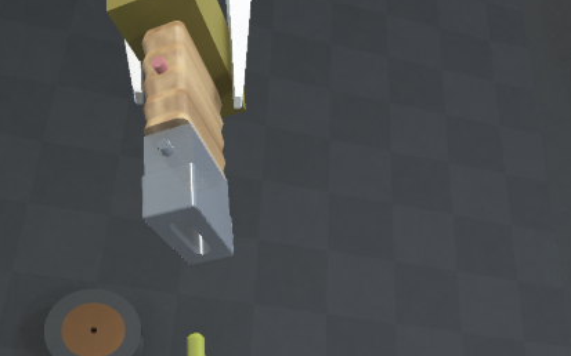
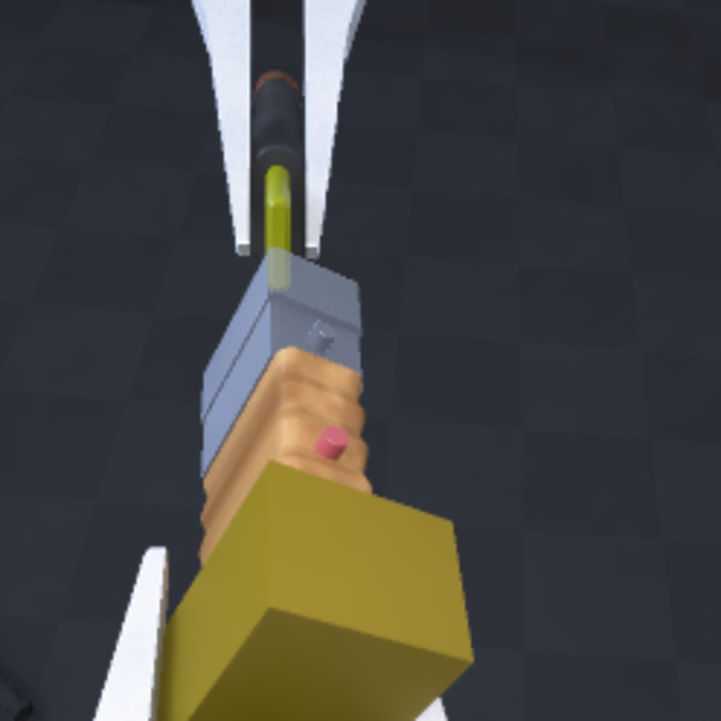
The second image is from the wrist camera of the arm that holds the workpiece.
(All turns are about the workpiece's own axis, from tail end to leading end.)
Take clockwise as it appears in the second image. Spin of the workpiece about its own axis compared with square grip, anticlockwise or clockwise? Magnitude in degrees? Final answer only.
24° clockwise
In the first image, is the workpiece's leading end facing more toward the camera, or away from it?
Toward
